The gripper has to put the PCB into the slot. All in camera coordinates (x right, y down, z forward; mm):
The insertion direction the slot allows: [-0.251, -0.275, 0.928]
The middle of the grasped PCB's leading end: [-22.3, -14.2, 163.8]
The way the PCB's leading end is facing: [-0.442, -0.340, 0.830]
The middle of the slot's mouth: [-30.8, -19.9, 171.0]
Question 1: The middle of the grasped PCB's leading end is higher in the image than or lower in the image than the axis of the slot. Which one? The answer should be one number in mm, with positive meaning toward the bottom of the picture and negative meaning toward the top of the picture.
3.4

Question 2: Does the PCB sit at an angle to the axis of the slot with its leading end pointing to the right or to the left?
Left

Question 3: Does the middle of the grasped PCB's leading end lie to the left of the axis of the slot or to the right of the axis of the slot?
Right

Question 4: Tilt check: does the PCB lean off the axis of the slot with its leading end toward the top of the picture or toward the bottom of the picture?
Up
